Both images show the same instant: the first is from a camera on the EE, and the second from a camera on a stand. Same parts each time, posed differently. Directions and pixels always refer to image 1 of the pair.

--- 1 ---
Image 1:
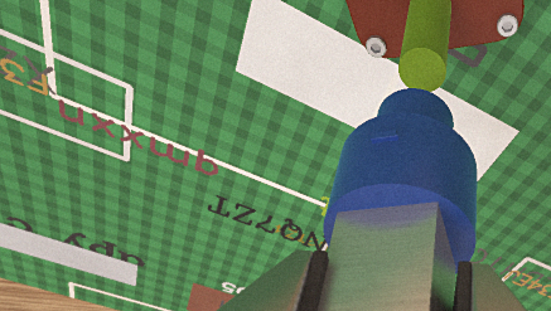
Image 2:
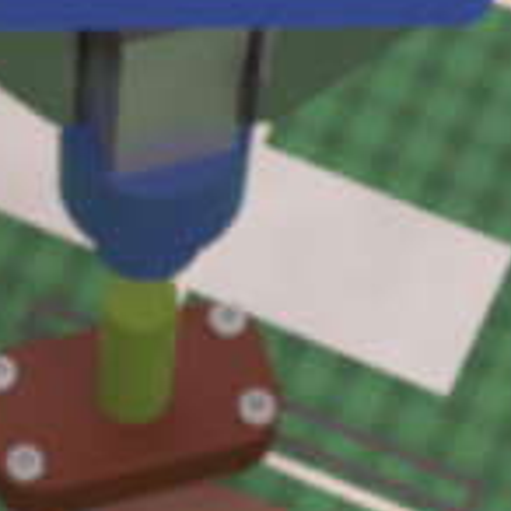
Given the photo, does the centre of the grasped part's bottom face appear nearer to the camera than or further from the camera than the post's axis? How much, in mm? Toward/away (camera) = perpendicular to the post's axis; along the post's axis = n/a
0 mm
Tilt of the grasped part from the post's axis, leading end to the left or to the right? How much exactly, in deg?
0.0°
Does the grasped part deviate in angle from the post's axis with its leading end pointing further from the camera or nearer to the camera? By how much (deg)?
0.0°
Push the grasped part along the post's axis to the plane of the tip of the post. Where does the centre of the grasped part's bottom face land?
[422, 71]

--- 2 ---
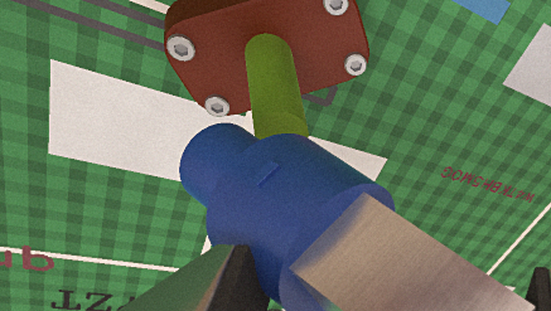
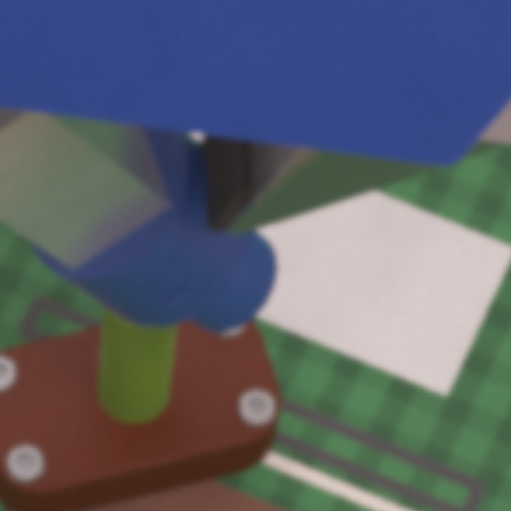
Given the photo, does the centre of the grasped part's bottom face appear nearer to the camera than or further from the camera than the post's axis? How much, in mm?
nearer, 3 mm
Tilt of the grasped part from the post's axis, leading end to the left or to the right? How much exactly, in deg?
left, 34.2°
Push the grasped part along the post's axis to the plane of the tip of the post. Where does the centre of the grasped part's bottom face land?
[216, 123]

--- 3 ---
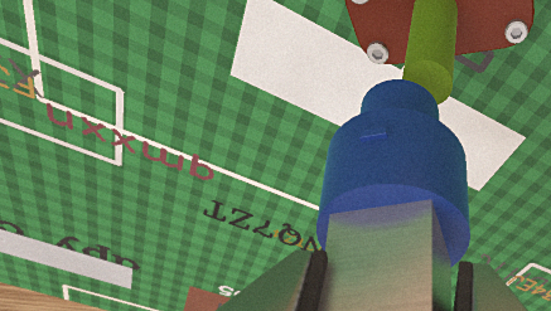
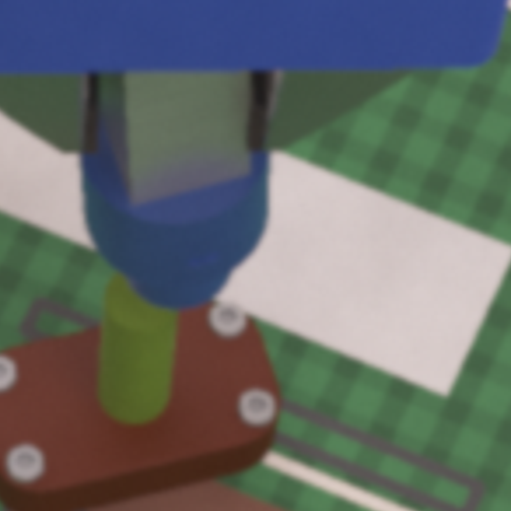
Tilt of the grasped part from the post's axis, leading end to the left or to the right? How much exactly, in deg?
left, 3.9°
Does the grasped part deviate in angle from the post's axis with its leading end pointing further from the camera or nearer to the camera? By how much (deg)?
nearer, 0.7°
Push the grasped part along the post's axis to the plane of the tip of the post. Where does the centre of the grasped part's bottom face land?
[404, 82]

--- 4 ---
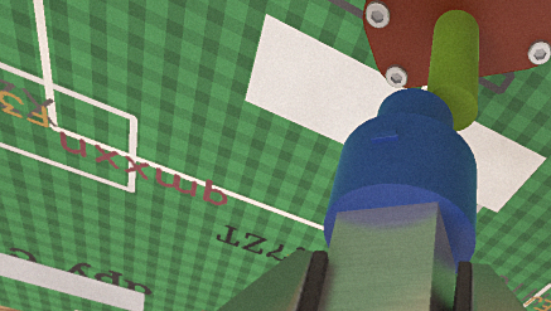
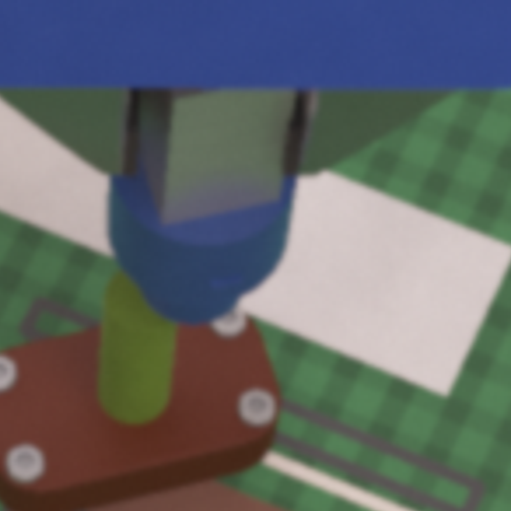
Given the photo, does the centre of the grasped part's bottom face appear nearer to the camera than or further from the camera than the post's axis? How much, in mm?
further, 3 mm
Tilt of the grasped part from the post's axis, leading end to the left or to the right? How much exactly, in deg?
0.0°
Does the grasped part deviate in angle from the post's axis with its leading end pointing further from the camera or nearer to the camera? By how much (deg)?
0.0°
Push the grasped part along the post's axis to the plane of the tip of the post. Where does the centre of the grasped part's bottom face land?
[416, 115]

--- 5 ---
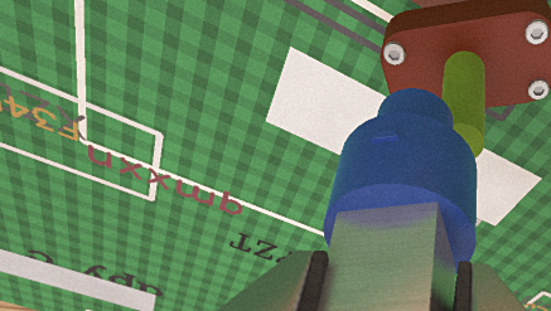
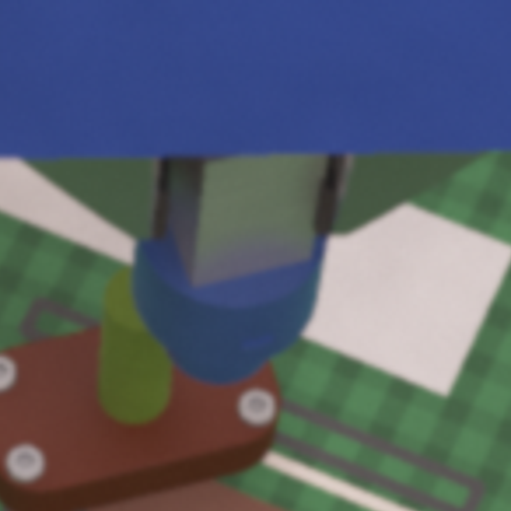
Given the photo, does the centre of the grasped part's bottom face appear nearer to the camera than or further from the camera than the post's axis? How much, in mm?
nearer, 12 mm
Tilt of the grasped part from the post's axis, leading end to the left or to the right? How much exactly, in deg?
0.0°
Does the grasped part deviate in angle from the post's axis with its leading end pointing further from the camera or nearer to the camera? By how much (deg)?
0.0°
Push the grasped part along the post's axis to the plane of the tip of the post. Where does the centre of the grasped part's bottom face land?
[418, 98]
